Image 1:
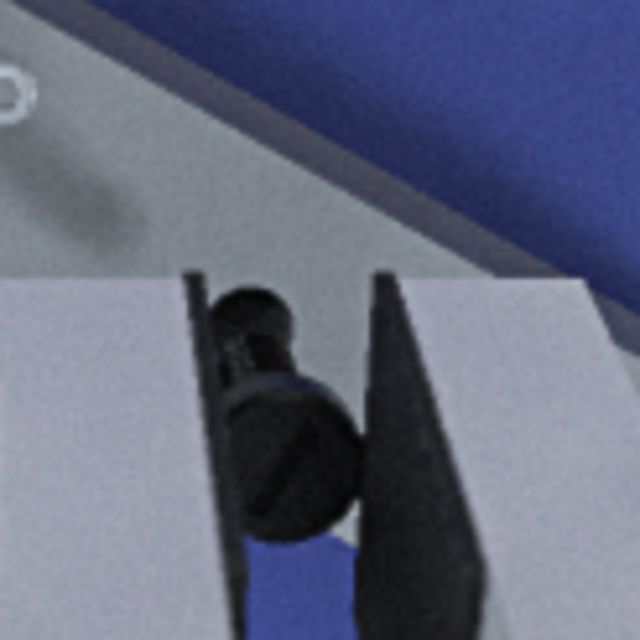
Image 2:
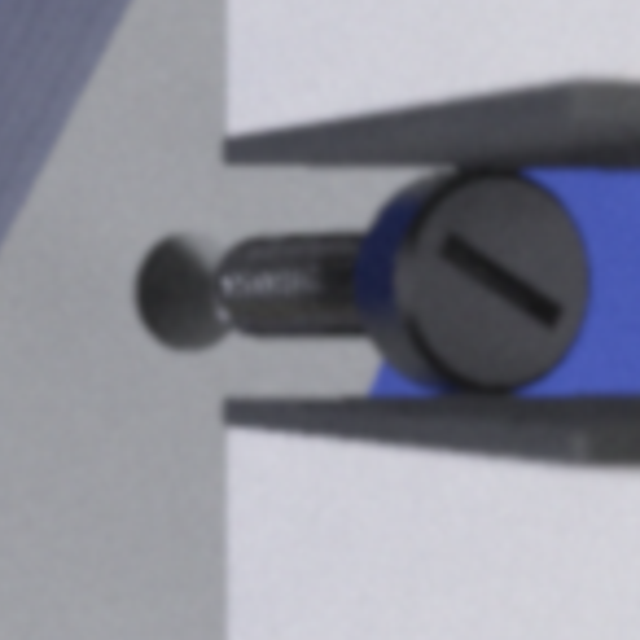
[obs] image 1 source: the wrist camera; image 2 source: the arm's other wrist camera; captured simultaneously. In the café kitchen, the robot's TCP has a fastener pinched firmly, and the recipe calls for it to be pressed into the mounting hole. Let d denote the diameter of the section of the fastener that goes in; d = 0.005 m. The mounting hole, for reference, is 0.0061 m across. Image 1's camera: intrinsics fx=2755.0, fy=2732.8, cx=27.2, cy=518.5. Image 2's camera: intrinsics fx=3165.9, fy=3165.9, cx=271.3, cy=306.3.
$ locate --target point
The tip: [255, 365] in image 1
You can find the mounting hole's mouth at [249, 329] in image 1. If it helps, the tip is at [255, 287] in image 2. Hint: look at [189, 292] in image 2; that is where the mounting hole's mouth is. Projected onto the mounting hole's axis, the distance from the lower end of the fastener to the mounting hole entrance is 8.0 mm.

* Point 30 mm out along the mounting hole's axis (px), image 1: [288, 465]
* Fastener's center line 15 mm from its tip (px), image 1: [274, 432]
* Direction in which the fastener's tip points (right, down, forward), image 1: [0.01, -0.32, 0.95]
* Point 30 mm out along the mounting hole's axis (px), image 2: [499, 288]
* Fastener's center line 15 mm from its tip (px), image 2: [412, 283]
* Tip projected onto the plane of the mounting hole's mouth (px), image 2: [184, 288]
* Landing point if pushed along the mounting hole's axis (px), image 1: [246, 333]

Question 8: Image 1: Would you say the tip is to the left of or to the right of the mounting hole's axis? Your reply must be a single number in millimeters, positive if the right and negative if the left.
-0.3

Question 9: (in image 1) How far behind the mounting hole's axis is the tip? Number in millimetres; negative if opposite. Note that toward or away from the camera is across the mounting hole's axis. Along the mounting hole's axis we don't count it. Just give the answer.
0.2

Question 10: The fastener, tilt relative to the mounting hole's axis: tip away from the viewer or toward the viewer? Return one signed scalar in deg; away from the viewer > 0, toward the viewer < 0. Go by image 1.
0
